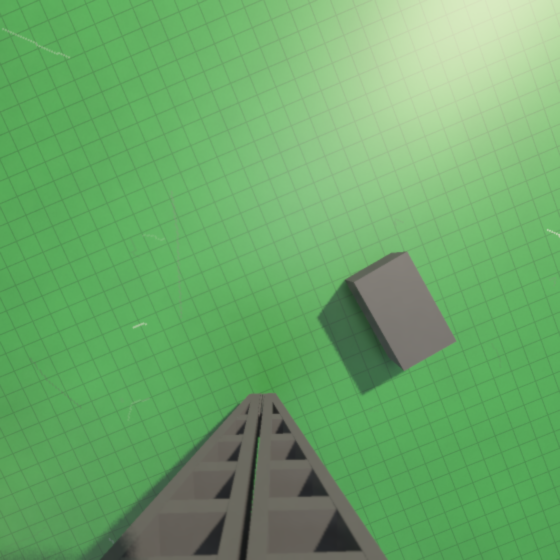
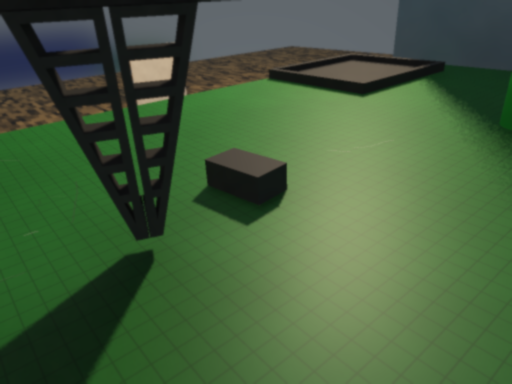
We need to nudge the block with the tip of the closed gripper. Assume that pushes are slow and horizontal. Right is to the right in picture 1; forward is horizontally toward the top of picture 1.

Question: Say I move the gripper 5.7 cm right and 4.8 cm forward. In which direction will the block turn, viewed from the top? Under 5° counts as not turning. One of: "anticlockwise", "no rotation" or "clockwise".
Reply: clockwise
